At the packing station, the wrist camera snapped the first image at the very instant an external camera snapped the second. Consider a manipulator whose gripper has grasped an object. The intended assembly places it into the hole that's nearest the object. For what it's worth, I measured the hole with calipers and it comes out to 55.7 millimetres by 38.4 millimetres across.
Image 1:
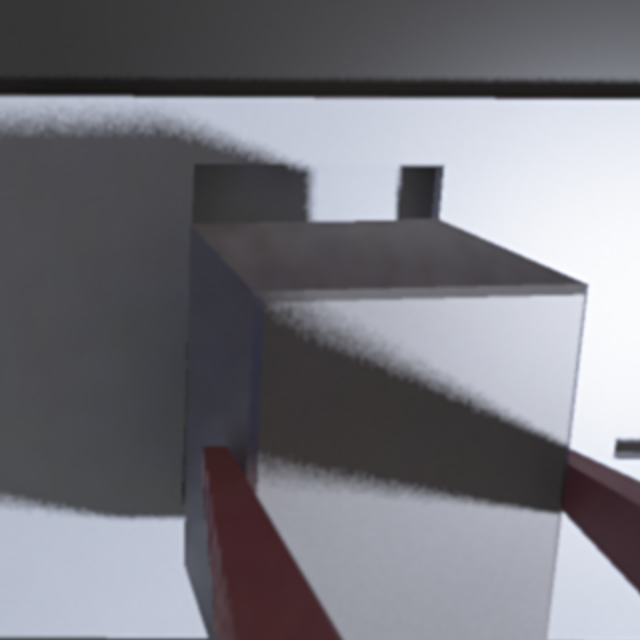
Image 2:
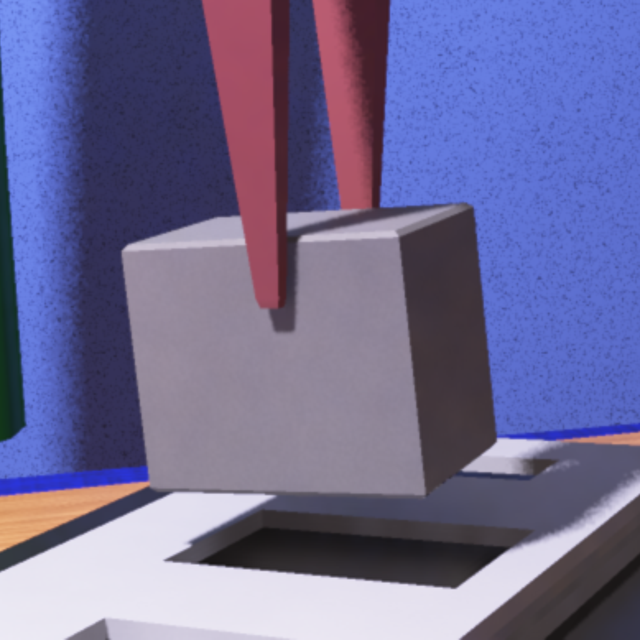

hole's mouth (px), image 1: (308, 341)
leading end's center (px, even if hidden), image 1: (304, 396)
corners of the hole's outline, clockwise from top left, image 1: (193, 163), (444, 165), (414, 505), (181, 504)
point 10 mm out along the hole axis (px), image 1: (322, 356)
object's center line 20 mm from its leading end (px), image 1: (342, 443)
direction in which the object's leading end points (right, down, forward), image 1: [-0.03, -0.27, 0.96]
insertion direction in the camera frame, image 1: [0.01, -0.24, 0.97]
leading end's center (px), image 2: (325, 469)
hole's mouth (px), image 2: (349, 545)
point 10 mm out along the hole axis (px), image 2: (346, 490)
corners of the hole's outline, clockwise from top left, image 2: (161, 561), (261, 509), (535, 529), (455, 589)
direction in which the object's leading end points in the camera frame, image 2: [0.12, 0.99, 0.11]
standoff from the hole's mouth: 13 mm
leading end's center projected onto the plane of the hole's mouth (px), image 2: (329, 538)
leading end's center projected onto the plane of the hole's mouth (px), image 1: (287, 373)
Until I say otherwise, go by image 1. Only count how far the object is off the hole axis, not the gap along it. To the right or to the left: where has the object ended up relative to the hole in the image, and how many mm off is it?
To the left, 3 mm
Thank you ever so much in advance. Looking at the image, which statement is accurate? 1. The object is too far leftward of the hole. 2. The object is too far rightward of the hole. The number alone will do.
1
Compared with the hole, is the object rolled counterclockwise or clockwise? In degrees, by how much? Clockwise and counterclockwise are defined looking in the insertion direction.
1° counterclockwise
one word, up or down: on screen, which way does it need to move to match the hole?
up
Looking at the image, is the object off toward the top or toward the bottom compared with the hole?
It's off toward the bottom of the image.
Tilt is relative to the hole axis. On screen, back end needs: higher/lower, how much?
Higher, 2°
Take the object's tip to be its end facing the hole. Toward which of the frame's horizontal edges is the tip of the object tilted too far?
Toward the top edge
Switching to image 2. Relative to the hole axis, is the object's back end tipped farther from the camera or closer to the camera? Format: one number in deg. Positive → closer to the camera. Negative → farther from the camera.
1
